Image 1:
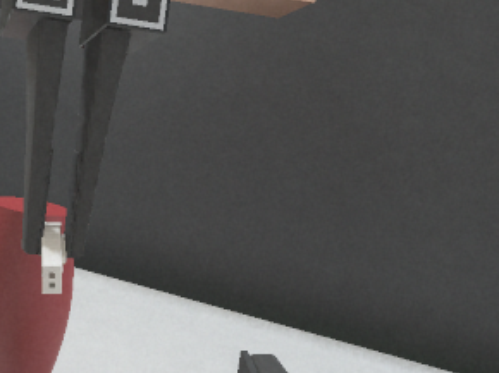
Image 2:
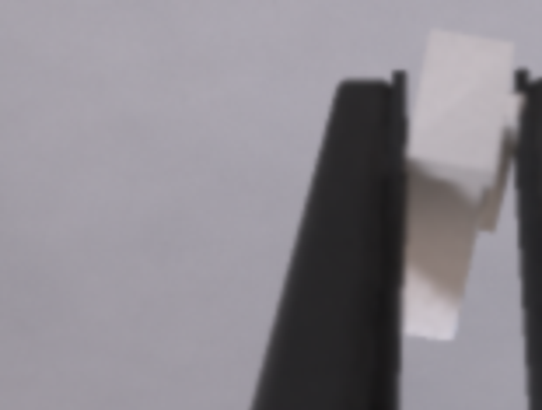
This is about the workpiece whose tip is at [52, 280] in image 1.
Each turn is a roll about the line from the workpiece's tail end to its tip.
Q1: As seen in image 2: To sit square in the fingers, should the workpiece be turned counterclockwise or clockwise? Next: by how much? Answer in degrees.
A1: 8° counterclockwise

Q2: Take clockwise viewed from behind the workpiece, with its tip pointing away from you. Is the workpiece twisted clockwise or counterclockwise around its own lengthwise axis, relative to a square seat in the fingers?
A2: Clockwise

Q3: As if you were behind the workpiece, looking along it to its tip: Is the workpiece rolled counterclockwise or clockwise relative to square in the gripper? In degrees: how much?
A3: 8° clockwise

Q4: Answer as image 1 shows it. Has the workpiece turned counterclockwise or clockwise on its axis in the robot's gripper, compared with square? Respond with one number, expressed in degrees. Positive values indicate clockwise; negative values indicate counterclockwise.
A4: -8
